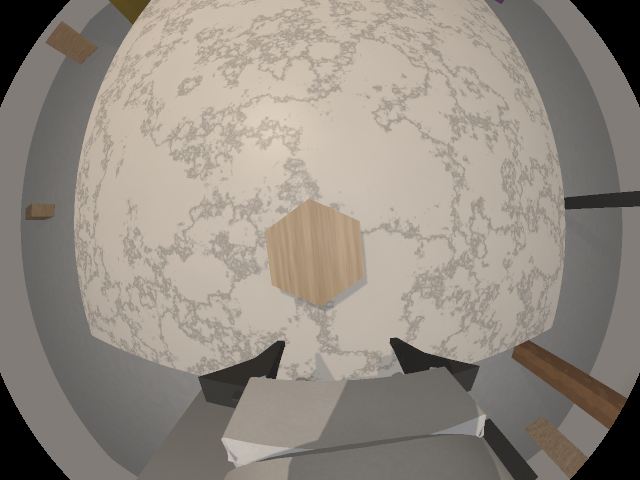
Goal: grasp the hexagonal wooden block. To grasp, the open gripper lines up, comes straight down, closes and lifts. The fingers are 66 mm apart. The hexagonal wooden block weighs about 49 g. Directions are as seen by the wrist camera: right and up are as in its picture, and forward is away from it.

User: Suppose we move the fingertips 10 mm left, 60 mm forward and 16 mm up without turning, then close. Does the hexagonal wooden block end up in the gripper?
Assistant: No.
